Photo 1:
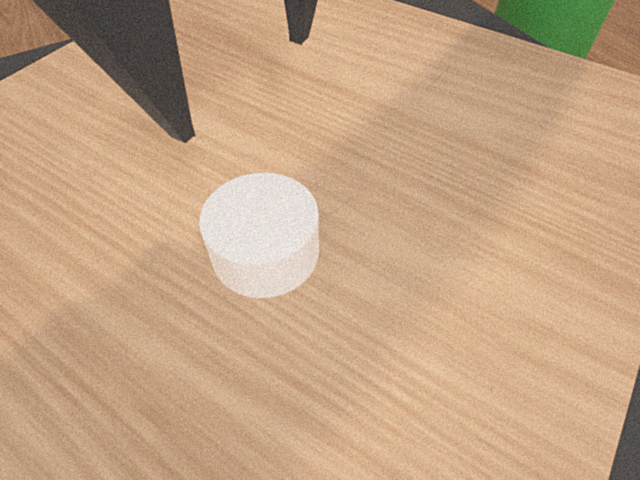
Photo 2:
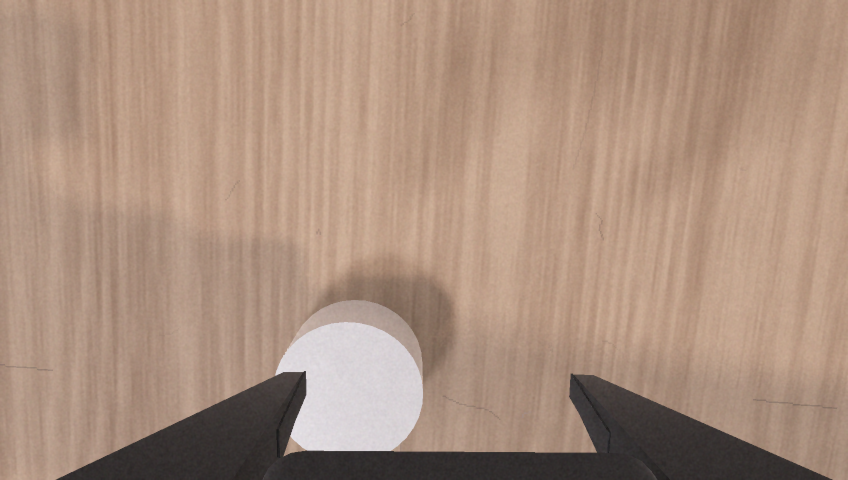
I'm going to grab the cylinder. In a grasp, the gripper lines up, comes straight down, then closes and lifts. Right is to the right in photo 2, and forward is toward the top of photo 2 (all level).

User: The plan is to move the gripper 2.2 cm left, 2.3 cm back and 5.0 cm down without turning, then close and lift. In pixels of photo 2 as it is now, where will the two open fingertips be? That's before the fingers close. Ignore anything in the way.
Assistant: (272, 387) and (471, 388)

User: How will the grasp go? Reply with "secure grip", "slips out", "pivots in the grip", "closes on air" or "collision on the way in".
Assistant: secure grip

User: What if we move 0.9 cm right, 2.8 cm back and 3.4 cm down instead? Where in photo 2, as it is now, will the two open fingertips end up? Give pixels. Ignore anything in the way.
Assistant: (353, 419) and (566, 421)

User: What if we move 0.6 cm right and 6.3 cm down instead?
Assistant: (353, 314) and (543, 316)

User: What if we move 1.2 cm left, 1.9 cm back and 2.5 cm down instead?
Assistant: (286, 407) and (511, 409)

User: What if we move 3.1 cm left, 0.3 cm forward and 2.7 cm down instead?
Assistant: (223, 338) and (451, 341)
